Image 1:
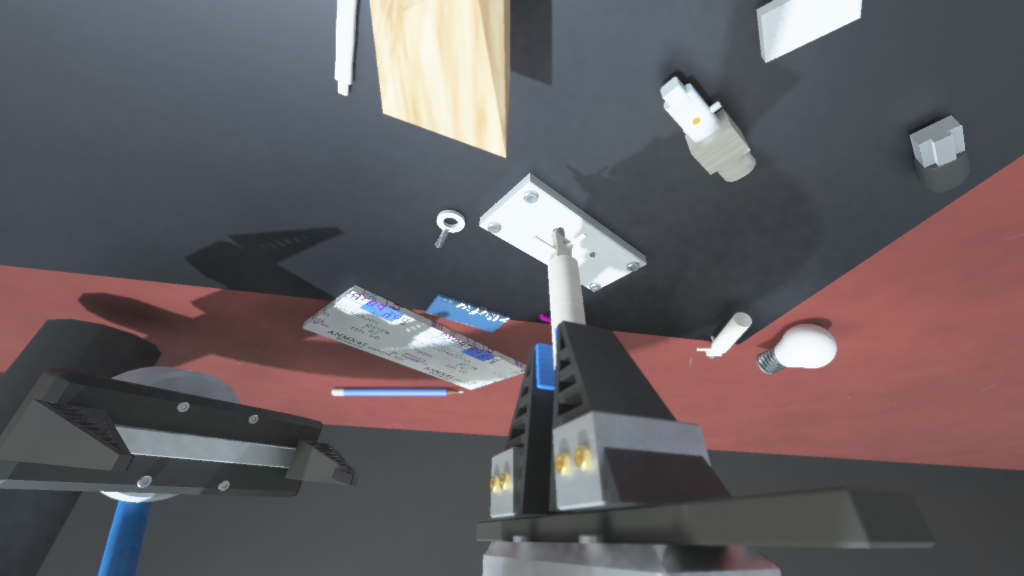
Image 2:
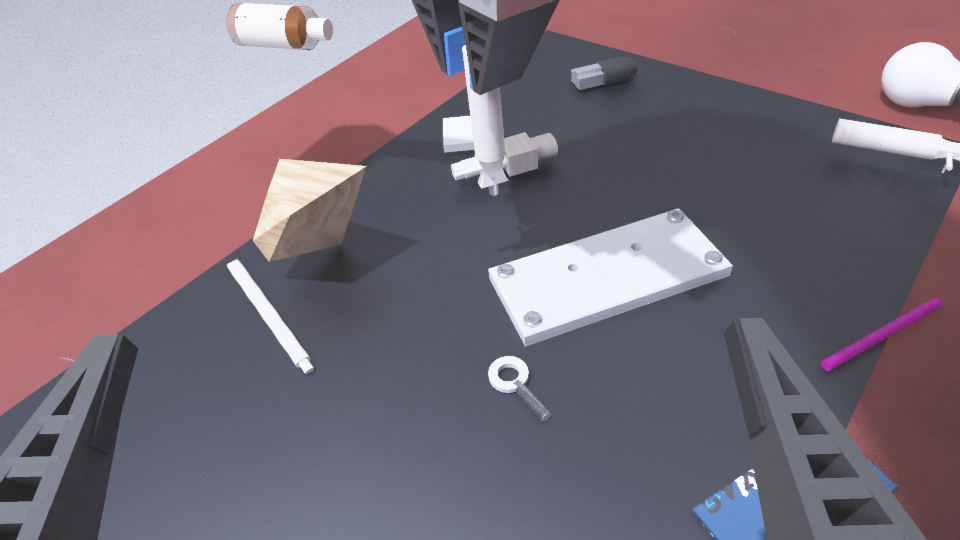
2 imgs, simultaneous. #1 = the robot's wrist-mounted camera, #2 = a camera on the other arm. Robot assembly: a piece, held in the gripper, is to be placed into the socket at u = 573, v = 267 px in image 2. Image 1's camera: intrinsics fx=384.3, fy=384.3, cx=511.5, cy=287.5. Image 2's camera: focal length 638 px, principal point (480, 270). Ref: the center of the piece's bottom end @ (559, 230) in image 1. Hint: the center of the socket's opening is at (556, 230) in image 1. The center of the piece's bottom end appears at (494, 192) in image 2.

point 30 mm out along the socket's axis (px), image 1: (558, 278)
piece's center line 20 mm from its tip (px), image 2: (489, 148)
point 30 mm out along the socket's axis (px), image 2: (575, 210)
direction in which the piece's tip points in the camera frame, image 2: [0.10, 0.73, 0.68]
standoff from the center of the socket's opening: 29.7 mm
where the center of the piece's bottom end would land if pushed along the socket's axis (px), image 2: (498, 247)
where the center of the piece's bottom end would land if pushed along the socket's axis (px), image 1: (557, 179)
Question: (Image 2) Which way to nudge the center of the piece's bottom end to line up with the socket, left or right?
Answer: right
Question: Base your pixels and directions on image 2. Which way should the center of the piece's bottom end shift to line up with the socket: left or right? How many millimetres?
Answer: 30.2 mm right
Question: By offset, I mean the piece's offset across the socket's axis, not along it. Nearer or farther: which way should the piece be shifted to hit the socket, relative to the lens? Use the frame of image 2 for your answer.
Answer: Nearer
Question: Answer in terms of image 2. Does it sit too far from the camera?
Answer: Yes.
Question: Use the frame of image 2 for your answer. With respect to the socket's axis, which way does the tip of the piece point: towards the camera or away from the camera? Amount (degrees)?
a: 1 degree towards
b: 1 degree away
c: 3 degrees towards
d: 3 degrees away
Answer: c
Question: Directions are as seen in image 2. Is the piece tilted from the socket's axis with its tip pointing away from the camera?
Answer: no
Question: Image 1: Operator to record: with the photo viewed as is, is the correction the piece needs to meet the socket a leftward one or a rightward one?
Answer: Leftward
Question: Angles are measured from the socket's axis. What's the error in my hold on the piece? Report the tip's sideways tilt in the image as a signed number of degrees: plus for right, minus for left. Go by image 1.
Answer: -2°
